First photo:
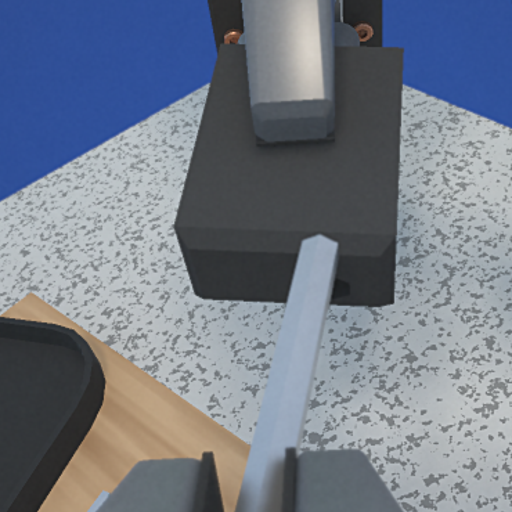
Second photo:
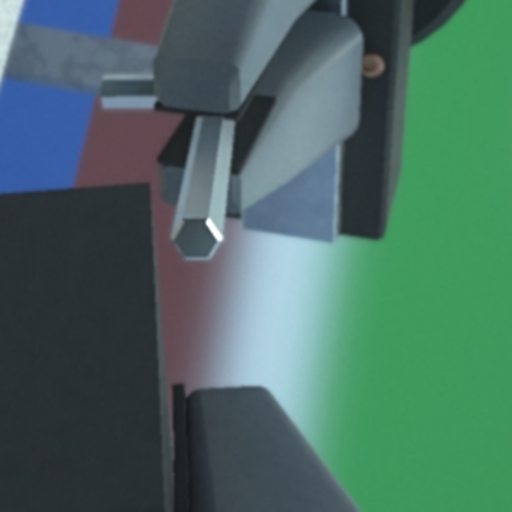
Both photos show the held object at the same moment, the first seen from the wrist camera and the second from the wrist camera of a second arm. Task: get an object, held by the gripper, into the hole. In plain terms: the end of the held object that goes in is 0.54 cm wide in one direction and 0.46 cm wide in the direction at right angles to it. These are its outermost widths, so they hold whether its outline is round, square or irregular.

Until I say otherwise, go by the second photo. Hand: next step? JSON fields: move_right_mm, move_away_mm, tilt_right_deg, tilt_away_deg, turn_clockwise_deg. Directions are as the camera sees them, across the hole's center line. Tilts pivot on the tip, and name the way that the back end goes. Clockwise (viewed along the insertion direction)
{"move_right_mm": -14.7, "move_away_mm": 0.8, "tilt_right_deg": -8, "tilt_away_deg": -3, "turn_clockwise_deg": 1}
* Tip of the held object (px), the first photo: [321, 247]
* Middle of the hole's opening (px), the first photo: [332, 288]
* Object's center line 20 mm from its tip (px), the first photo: [293, 370]
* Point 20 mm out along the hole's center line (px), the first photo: [320, 412]
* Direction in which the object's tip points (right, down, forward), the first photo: [0.14, -0.69, 0.71]
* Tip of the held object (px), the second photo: [196, 240]
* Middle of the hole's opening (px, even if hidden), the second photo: [49, 264]
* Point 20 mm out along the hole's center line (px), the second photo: [62, 176]
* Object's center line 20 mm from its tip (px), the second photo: [207, 167]
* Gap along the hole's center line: 3.6 mm
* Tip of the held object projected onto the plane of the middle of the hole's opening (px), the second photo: [198, 258]
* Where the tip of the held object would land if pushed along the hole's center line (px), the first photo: [323, 226]

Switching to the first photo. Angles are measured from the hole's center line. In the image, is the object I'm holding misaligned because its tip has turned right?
Yes

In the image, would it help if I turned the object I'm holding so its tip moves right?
No
